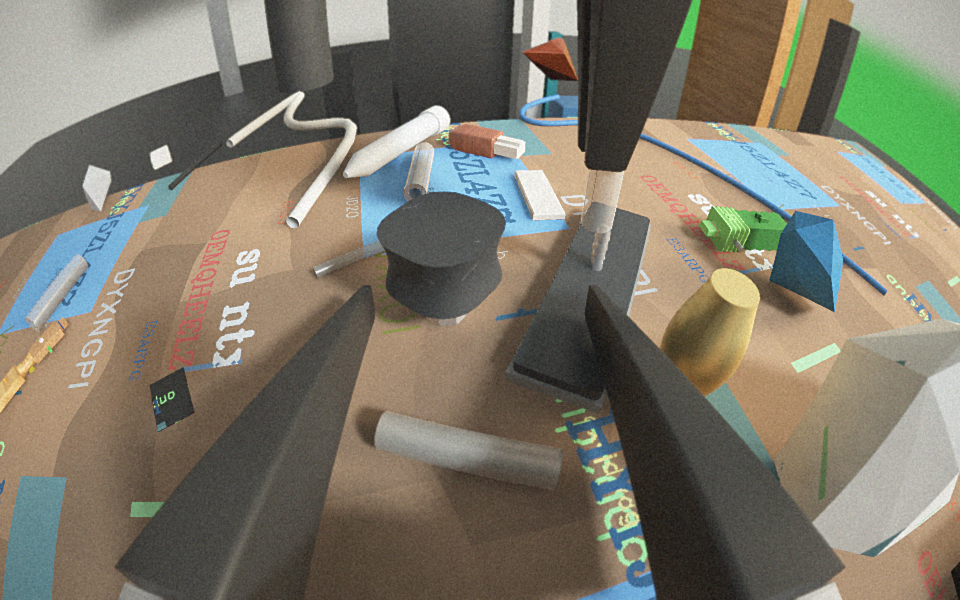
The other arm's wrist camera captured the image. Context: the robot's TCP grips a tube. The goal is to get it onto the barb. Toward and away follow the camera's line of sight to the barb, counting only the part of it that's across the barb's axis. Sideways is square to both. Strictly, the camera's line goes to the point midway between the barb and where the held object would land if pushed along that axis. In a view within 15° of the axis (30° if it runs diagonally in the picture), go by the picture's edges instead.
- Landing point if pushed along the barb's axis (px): (595, 227)
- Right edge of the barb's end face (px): (610, 229)
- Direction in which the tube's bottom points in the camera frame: [0.00, 0.70, 0.71]
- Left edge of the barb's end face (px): (598, 226)
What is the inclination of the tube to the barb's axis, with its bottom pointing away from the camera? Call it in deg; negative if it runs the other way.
+1
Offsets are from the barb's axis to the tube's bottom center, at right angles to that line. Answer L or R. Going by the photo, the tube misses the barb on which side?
L
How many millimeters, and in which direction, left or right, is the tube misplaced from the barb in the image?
3.2 mm, left
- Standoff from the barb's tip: 1.4 mm
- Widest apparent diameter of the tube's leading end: 32 px
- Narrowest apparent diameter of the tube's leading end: 17 px
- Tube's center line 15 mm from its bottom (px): (603, 188)
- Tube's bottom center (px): (596, 224)
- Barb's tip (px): (604, 228)
